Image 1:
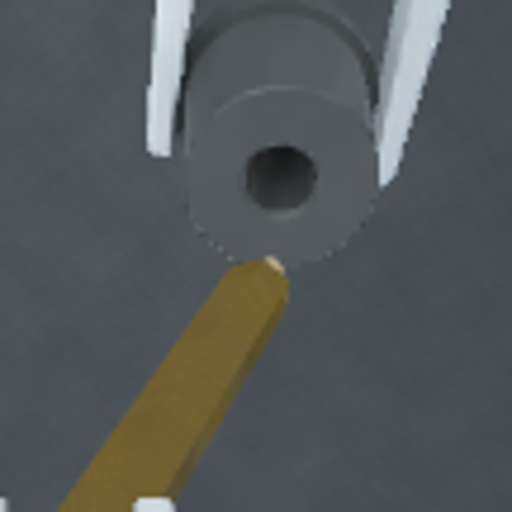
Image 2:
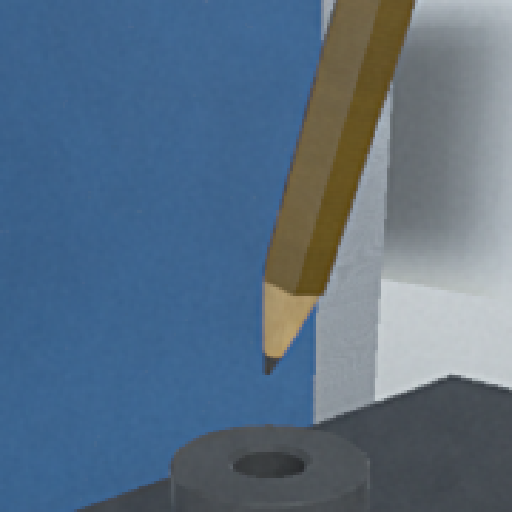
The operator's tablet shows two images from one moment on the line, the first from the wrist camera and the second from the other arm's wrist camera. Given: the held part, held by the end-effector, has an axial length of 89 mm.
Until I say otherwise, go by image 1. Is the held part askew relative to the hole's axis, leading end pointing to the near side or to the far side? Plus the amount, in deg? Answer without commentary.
Far side, 12°
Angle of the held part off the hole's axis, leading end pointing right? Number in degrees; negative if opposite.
12
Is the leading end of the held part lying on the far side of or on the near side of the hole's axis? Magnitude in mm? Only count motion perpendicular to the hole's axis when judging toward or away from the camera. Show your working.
Image 1: leading end at [276, 261], hole at [280, 181]
Image 2: leading end at [266, 374], hole at [269, 460]
Let g be the gap along the axis, d the offset away from image 1's camera, and s the offset to the right in image 1
s ≈ -1.2 mm
In image 1 it looks 8.9 mm out along the axis: 0.43 g + 0.9 d + 0.01 s = 8.9
In image 2 it looks 9.9 mm out along the axis: 0.92 g + 0.38 d - 0.11 s = 9.9
Solving: g = 8.1 mm, d = 6.0 mm
Answer: Far side, 6.0 mm
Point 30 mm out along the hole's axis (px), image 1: [290, 307]
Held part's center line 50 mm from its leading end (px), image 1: [172, 422]
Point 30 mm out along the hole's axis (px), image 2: [272, 181]
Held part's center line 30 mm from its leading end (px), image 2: [345, 101]
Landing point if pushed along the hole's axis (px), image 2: [266, 440]
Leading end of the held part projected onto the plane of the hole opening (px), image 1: [274, 228]
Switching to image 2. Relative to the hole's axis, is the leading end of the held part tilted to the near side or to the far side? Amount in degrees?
Far side, 8°
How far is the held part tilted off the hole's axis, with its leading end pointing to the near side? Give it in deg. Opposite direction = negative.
-8
